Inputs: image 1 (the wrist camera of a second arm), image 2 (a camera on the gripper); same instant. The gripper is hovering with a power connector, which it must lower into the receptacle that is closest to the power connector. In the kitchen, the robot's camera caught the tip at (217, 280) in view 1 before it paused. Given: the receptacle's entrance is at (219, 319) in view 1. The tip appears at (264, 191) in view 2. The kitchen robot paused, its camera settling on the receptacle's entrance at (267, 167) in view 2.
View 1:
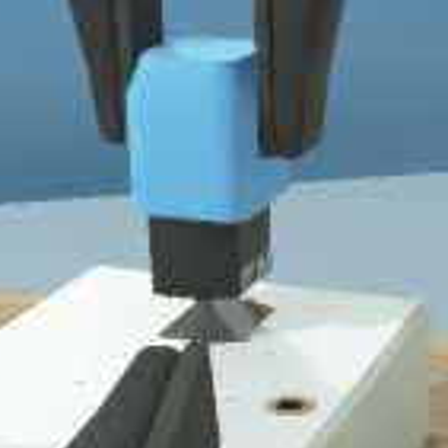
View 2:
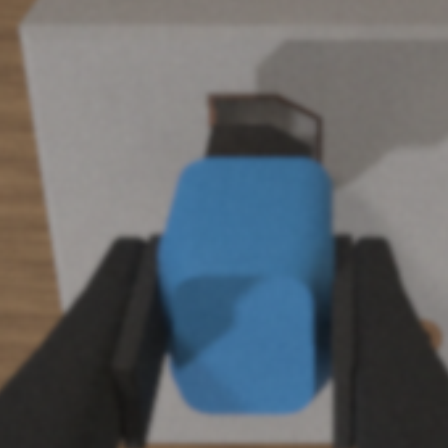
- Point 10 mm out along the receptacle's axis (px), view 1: (217, 257)
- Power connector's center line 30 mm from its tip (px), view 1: (208, 82)
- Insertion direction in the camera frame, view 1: [-0.04, 0.92, 0.39]
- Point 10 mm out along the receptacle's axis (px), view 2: (262, 203)
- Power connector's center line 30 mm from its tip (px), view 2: (247, 322)
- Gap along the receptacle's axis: 6 mm
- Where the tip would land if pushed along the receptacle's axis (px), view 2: (267, 169)
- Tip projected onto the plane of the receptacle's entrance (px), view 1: (219, 320)
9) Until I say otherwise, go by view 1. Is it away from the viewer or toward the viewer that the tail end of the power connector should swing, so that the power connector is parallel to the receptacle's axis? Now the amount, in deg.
0 deg
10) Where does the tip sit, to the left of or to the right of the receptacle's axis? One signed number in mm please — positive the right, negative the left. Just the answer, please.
0
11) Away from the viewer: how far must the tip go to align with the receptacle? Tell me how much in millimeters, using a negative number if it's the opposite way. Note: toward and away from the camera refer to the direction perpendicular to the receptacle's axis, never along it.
0
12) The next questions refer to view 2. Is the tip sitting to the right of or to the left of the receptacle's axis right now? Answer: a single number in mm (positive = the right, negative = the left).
0
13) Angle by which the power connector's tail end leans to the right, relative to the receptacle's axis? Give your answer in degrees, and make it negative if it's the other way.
0
